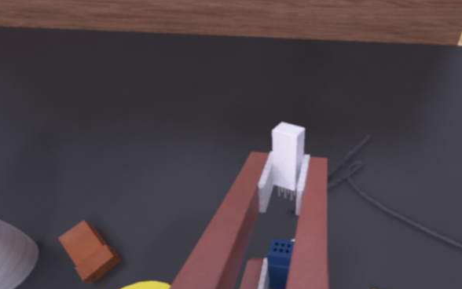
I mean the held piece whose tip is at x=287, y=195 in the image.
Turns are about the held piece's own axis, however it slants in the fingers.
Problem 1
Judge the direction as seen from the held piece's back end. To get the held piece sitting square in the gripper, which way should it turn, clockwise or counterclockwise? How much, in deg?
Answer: counterclockwise, 18°
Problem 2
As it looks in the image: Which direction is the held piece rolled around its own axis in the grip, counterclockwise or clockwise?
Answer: clockwise
